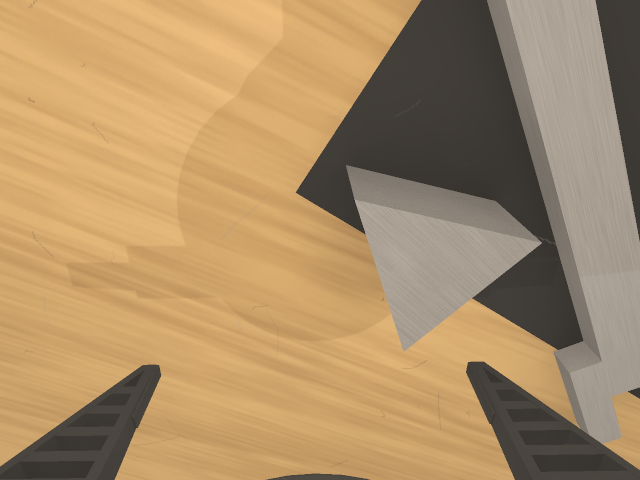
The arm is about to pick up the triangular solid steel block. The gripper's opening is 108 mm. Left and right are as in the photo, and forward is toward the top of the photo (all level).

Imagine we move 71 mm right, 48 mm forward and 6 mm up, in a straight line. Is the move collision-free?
Yes.

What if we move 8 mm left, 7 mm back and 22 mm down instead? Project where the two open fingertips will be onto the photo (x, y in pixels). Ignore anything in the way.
(160, 344) and (425, 341)

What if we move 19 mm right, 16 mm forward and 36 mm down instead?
(228, 275) and (488, 273)

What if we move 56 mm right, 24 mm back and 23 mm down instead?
(320, 373) and (571, 370)

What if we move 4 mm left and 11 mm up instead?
(138, 394) and (466, 390)
